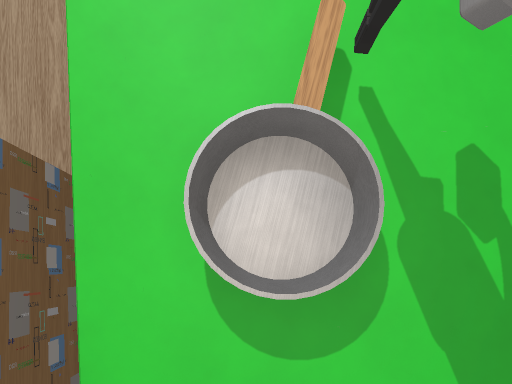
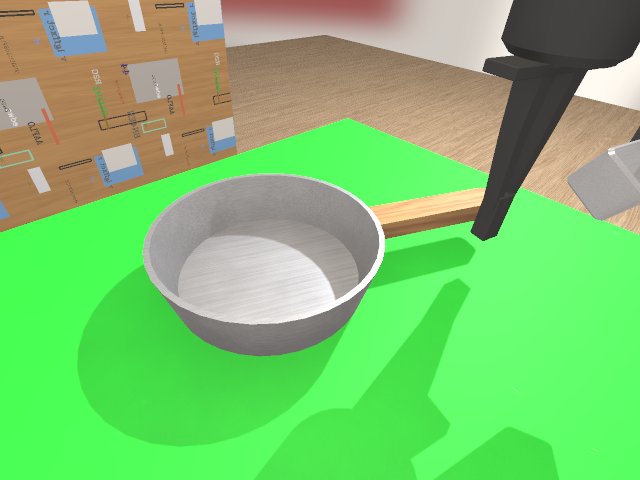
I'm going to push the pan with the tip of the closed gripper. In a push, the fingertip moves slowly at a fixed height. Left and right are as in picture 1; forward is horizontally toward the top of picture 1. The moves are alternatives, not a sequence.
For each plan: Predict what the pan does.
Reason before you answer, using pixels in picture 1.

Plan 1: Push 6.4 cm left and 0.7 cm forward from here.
Center of mass: (283, 192)
Path: (361, 46) to (285, 39)
Looking along the push, its line passes 13.2 cm right of the center of mass.
Pushing on the right turns it counterclockwise.
Answer: It slides, and turns counterclockwise by about 20° (seen from above).

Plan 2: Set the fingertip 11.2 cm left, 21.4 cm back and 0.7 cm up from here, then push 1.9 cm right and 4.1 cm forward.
Center of mass: (283, 192)
Path: (224, 311) to (252, 250)
Looking along the push, its line passes 0.2 cm left of the center of mass.
That leaves almost no lever to turn it.
Answer: It slides along with almost no turn.

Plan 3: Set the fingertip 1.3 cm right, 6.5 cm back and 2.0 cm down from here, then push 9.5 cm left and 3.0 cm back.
Center of mass: (283, 192)
Path: (374, 126) to (265, 159)
Looking along the push, its line passes 3.3 cm right of the center of mass.
Pushing on the right turns it counterclockwise.
Answer: It slides, and turns counterclockwise by about 30° (seen from above).

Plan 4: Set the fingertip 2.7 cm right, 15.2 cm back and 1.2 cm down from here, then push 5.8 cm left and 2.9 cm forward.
Center of mass: (283, 192)
Path: (404, 224) to (329, 189)
Looking along the push, its line passes 1.8 cm right of the center of mass.
Pushing on the right turns it counterclockwise.
Answer: It slides, and turns counterclockwise by about 10° (seen from above).

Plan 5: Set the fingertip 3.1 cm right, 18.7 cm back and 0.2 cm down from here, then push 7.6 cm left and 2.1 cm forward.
Center of mass: (283, 192)
Path: (419, 270) to (316, 242)
Looking along the push, its line passes 3.3 cm left of the center of mass.
Pushing on the left turns it clockwise.
Answer: It slides, and turns clockwise by about 15° (seen from above).

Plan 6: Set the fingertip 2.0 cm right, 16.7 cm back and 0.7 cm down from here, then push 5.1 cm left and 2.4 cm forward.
Center of mass: (283, 192)
Path: (400, 243) to (331, 212)
Looking along the push, its line passes 0.1 cm left of the center of mass.
That leaves almost no lever to turn it.
Answer: It slides along with almost no turn.
